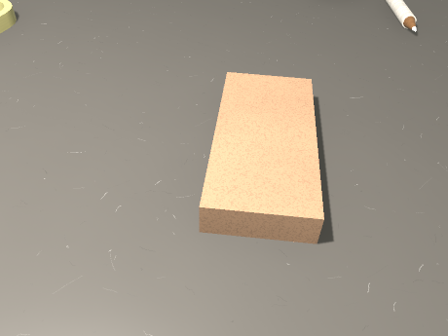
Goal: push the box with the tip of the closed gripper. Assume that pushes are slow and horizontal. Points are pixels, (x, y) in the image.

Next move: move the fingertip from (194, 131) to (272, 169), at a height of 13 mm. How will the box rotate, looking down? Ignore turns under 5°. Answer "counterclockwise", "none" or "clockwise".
counterclockwise
